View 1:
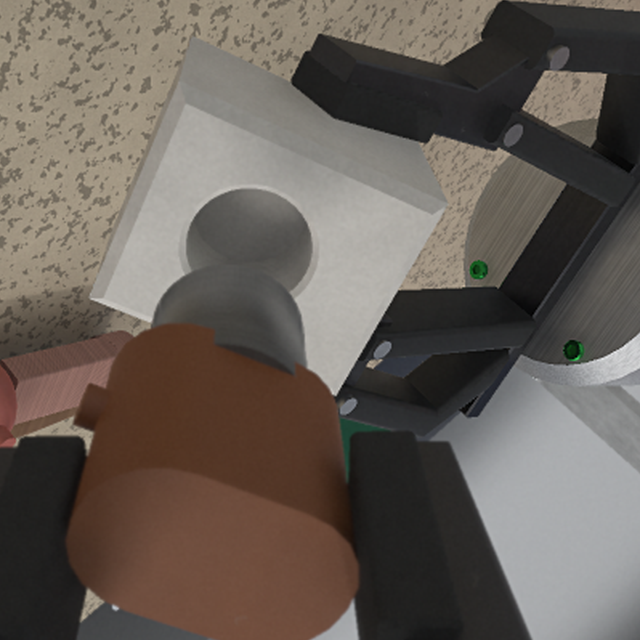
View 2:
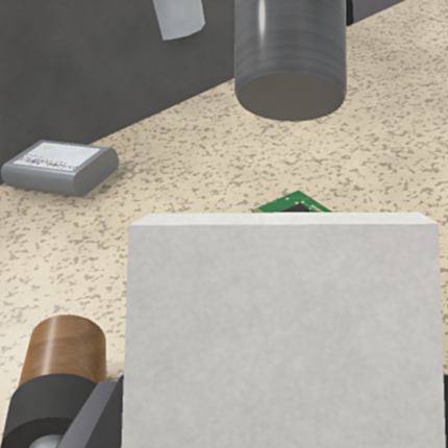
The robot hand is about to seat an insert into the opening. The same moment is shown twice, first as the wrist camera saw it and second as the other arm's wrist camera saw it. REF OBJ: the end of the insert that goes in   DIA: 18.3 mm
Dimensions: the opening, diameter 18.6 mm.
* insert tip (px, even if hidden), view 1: (228, 330)
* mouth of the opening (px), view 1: (249, 251)
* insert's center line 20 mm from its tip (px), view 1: (222, 422)
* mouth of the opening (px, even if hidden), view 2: (291, 251)
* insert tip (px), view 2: (290, 99)
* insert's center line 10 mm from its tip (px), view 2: (290, 41)
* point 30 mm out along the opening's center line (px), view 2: (291, 66)
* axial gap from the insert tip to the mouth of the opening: 0.0258 m
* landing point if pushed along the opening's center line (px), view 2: (291, 254)
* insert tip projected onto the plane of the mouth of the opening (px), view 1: (232, 245)

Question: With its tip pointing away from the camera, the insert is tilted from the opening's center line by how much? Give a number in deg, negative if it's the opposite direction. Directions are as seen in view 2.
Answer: 0

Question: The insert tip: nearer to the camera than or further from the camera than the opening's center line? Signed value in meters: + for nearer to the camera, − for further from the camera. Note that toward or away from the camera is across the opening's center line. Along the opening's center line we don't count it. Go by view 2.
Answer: -0.0025

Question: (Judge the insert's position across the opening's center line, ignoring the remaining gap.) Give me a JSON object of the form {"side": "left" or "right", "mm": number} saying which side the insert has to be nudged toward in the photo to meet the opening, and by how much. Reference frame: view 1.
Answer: {"side": "right", "mm": 2.4}

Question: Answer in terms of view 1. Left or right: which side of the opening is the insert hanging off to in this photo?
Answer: left
